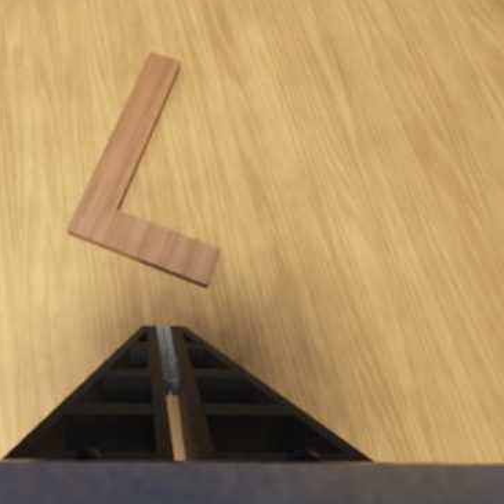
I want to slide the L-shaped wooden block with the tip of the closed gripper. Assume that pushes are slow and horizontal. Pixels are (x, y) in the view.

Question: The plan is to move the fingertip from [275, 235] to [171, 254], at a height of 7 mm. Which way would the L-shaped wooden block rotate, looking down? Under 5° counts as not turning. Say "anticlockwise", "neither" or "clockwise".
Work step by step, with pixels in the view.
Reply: In the view, it goes mostly left.
The center of mass is at [137, 174].
The push's line passes below the center of mass.
Pushing left, below the center of mass, turns it clockwise.
Answer: clockwise
